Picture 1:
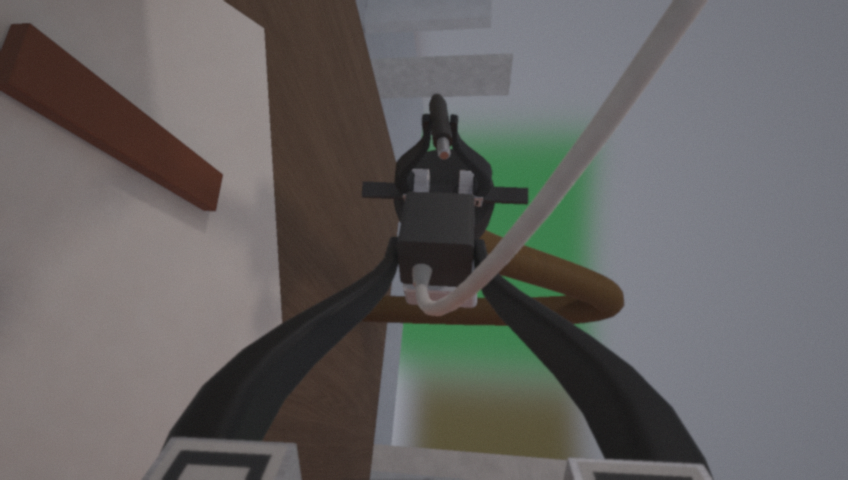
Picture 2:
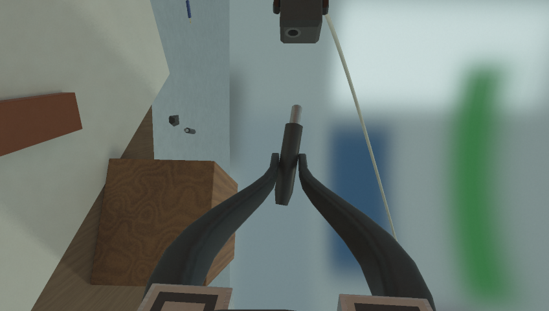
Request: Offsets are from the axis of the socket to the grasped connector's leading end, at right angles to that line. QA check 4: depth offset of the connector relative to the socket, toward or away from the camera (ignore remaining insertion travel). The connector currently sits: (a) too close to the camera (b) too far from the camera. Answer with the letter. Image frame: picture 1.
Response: b
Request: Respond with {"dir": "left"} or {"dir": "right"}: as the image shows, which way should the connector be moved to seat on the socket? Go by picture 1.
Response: {"dir": "left"}
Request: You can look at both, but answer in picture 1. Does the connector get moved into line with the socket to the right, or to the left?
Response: left
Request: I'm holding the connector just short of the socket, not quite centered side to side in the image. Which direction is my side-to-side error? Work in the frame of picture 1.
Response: Rightward.
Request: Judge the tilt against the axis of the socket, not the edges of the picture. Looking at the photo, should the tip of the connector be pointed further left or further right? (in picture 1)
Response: It should be pointed further left.
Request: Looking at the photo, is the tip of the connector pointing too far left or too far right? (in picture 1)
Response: It's pointing too far right.
